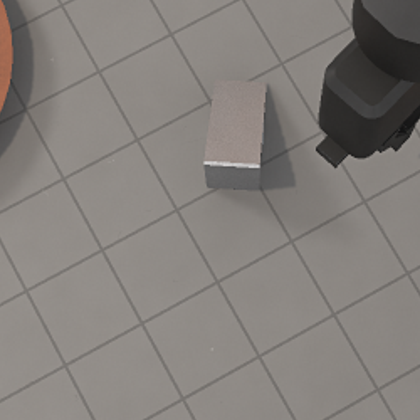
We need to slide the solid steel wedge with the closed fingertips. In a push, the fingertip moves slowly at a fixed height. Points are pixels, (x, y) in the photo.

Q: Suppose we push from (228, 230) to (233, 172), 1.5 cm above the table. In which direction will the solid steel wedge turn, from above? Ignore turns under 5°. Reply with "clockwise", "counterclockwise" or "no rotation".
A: no rotation
